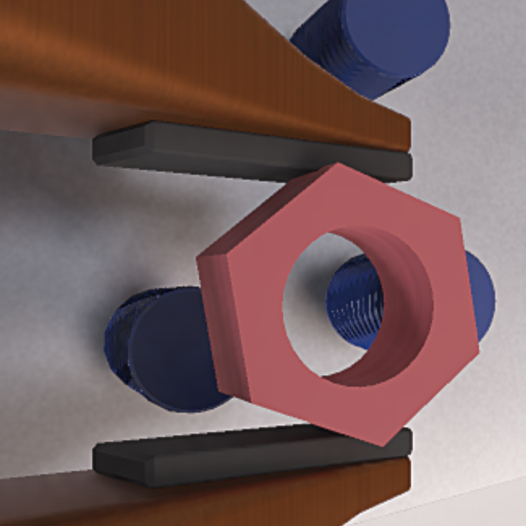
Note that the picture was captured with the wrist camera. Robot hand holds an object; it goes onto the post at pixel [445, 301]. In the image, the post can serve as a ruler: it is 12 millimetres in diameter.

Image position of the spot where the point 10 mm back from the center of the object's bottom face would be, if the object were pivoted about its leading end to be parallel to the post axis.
(353, 303)
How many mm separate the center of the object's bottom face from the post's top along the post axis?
10.2 mm
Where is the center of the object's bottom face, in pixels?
(316, 304)
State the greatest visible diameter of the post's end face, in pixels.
114 px
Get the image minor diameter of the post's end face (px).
104 px
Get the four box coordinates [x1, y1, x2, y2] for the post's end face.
[392, 244, 496, 357]
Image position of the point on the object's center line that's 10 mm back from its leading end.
(359, 306)
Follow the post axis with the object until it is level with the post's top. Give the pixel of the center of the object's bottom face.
(286, 304)
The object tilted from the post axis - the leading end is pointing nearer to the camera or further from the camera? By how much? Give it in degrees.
Nearer, 3.0°
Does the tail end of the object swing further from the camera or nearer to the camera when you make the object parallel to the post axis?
Nearer
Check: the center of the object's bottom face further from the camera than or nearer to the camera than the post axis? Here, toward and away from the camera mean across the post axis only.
Nearer
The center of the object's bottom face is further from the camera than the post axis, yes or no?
No
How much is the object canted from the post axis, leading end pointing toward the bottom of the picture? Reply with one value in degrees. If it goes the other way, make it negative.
-1.1
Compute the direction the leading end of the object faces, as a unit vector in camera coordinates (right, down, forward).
[-0.45, -0.02, 0.89]
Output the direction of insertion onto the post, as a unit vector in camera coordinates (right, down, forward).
[-0.40, 0.00, 0.92]
